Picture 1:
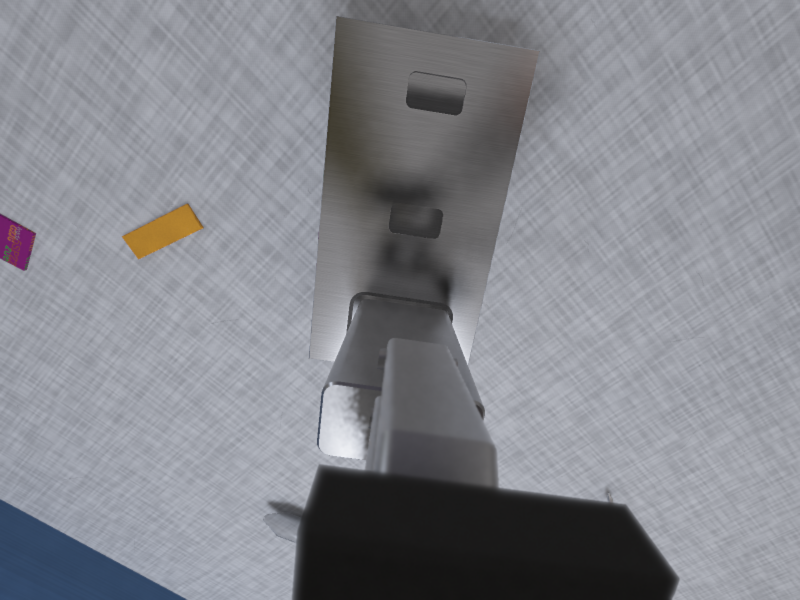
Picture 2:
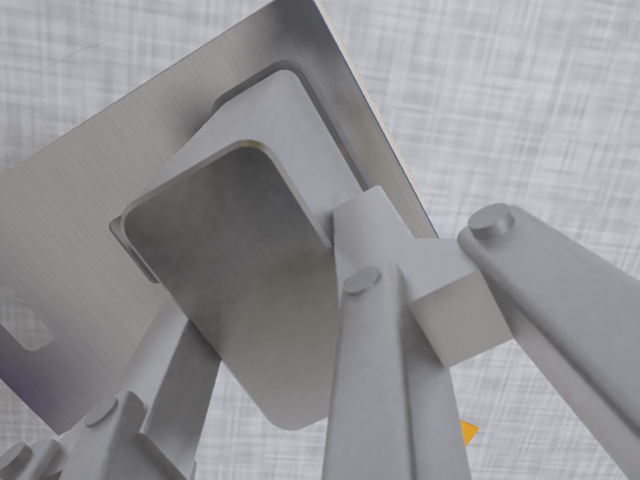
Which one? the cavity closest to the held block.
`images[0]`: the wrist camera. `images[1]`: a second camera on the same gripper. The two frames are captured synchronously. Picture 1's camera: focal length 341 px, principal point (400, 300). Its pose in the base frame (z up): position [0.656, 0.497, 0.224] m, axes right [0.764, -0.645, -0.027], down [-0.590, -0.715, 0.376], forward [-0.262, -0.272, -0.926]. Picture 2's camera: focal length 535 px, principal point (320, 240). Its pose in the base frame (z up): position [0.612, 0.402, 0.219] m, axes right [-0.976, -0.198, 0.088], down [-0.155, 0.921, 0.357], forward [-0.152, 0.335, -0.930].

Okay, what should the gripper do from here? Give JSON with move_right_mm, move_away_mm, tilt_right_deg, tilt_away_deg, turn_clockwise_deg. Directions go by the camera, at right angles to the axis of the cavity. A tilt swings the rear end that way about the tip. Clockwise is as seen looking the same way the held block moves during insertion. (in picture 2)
{"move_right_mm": 1.0, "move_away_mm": 0.9, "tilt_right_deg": 0, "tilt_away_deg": 0, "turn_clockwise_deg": 0}
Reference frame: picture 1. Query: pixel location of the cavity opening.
(399, 326)
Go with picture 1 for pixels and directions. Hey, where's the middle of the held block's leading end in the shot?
(401, 326)
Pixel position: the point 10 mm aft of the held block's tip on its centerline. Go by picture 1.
(401, 333)
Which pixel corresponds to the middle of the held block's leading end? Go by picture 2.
(294, 158)
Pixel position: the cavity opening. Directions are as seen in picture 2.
(297, 161)
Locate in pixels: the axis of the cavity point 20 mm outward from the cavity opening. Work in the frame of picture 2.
(295, 181)
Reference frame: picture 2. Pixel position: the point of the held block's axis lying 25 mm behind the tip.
(290, 183)
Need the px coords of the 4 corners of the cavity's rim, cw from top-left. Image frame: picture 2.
(208, 111), (295, 58), (380, 208), (299, 251)
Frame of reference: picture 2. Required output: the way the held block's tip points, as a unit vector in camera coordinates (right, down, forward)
[0.00, -0.40, 0.91]
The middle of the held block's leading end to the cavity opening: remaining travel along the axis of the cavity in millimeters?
0.2 mm
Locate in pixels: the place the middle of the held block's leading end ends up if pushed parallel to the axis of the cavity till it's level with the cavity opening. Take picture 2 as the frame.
(294, 158)
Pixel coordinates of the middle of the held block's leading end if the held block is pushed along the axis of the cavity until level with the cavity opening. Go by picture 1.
(401, 326)
